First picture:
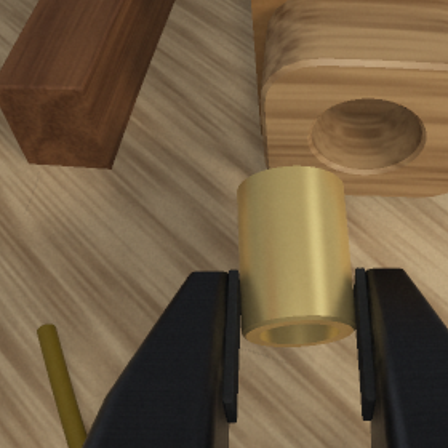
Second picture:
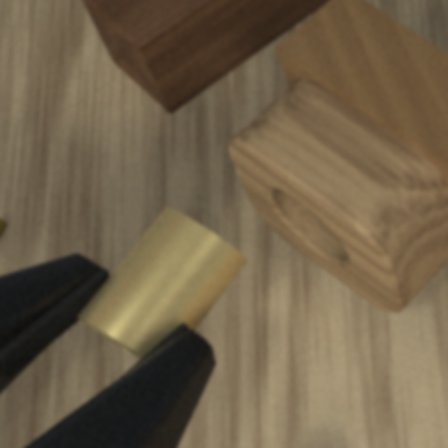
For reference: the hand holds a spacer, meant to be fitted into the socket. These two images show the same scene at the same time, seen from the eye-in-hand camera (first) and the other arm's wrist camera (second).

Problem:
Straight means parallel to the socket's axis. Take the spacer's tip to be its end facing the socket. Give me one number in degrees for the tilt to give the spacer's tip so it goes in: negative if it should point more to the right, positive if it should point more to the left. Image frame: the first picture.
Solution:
-5°
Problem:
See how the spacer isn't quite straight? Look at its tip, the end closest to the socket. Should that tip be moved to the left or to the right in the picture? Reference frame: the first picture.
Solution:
Right
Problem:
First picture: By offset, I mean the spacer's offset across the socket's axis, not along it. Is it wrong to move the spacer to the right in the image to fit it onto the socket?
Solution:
No
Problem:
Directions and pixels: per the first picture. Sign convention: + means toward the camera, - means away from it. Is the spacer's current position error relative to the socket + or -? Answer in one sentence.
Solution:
The error is +.
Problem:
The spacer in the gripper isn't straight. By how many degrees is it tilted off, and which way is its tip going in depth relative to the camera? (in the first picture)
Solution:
10°, tip toward the camera
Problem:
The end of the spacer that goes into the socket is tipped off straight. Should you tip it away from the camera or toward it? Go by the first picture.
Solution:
away
